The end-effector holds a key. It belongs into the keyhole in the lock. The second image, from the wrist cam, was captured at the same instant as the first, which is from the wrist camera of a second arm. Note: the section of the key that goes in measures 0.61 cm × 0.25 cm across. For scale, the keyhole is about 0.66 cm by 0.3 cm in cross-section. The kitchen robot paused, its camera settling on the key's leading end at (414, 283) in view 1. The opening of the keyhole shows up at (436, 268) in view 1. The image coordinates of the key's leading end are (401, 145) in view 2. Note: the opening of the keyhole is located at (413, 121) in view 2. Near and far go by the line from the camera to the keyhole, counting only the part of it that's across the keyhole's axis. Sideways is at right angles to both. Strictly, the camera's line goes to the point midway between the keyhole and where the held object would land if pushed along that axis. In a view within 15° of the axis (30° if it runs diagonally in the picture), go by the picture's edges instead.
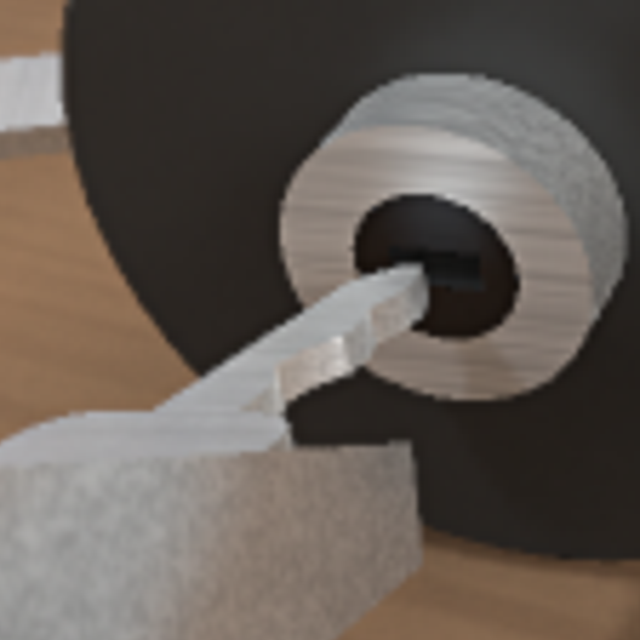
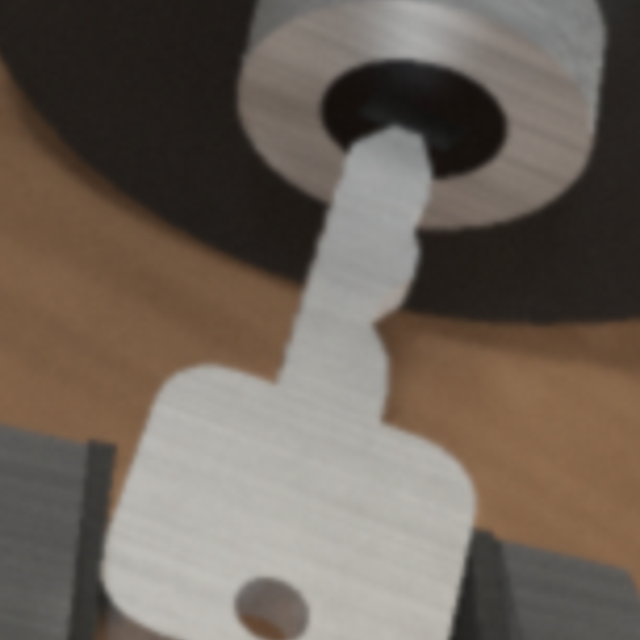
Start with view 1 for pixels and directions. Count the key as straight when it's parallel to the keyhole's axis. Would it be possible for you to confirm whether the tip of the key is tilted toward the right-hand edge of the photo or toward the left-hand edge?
It is tilted toward the right-hand edge.

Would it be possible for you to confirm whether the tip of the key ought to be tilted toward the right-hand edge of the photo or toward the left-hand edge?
It ought to be tilted toward the left-hand edge.

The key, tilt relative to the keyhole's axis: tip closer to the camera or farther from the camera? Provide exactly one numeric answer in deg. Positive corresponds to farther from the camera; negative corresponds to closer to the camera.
3

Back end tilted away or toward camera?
toward

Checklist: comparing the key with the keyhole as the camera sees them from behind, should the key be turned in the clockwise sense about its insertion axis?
Yes

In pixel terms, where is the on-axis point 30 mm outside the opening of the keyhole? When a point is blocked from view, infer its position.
(237, 543)

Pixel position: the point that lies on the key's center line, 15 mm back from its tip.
(286, 371)

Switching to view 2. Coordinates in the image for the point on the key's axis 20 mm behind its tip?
(338, 366)

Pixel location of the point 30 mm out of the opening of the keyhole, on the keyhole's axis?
(341, 532)

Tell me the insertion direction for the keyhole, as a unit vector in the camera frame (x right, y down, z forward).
[0.17, -0.83, 0.54]

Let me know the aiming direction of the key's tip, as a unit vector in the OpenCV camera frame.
[0.22, -0.69, 0.70]

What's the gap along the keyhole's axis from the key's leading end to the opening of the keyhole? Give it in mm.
2.4 mm

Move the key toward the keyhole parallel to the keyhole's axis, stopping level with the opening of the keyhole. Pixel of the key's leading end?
(407, 115)

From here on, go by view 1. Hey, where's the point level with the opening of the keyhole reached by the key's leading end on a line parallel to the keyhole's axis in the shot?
(427, 264)
